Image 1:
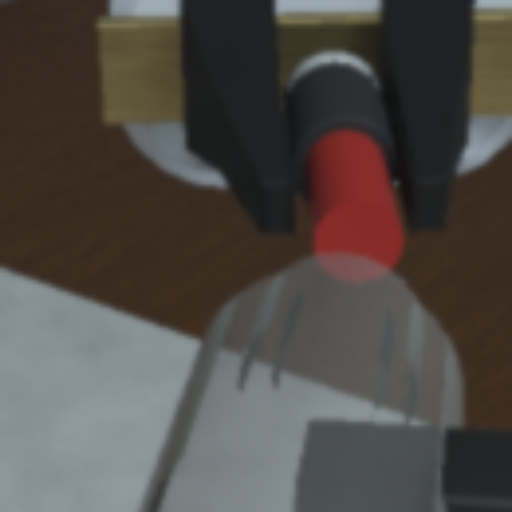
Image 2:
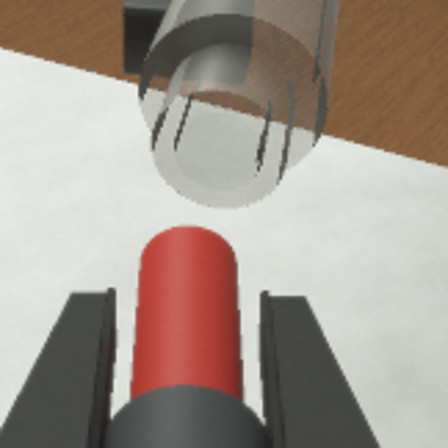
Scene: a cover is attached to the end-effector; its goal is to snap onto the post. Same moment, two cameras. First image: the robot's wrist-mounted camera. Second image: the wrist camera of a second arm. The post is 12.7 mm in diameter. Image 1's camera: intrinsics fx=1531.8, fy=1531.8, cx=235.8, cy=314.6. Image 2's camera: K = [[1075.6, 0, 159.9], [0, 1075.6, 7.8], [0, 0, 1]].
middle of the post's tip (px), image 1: (358, 242)
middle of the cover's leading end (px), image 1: (340, 327)
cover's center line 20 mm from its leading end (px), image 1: (323, 406)
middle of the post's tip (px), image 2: (188, 265)
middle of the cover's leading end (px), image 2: (218, 152)
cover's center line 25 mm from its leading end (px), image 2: (238, 75)
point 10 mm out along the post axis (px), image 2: (188, 219)
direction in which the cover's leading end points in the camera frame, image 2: [-0.19, 0.41, -0.89]
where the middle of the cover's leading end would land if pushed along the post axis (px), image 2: (222, 265)
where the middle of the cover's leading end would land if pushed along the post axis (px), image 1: (328, 241)
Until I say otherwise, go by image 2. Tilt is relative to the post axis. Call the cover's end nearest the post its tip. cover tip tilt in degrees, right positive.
-9
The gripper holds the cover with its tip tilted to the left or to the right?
The tip is tilted to the left.
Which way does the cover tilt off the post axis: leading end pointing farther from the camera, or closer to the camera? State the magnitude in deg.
1° closer
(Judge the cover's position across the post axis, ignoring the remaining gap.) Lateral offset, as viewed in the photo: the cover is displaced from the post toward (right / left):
Right
